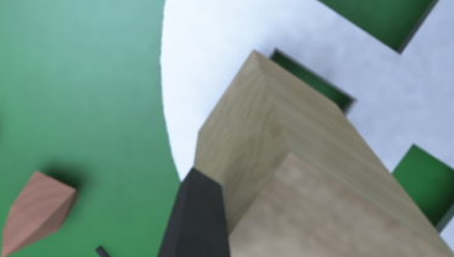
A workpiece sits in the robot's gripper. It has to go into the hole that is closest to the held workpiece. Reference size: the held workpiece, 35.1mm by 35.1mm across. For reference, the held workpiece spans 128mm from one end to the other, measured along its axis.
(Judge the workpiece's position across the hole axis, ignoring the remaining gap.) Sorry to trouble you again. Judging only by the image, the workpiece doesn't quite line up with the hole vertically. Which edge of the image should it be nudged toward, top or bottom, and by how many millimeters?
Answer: Bottom, 2.9 mm
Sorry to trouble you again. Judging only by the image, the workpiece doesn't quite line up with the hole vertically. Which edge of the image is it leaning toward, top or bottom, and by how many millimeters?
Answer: Top, 2.9 mm
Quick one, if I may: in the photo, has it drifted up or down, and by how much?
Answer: Up, 2.9 mm
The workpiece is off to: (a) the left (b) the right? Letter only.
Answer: a
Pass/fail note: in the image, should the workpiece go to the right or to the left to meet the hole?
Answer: To the right
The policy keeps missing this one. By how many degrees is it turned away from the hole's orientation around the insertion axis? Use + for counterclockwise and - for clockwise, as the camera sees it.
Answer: -2°
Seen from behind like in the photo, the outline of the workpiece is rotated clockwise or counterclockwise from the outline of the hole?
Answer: clockwise
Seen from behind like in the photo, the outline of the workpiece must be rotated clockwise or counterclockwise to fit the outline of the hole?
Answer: counterclockwise
